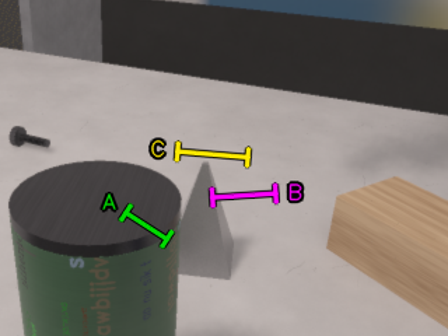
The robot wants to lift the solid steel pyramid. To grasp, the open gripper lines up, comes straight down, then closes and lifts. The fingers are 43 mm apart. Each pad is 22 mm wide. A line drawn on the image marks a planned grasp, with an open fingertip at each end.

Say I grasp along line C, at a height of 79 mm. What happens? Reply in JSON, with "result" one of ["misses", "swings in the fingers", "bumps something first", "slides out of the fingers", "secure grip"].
{"result": "misses"}
